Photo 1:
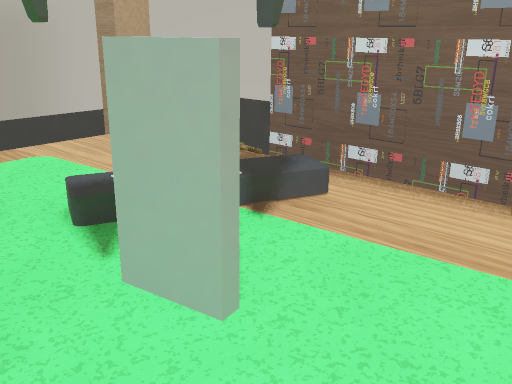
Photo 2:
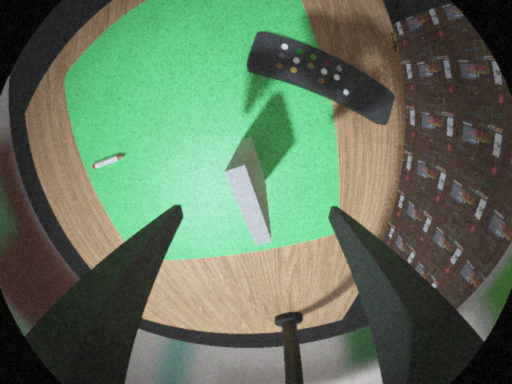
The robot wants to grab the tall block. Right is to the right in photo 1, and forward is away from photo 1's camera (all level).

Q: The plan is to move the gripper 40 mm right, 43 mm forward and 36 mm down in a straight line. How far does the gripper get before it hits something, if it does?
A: About 41 mm
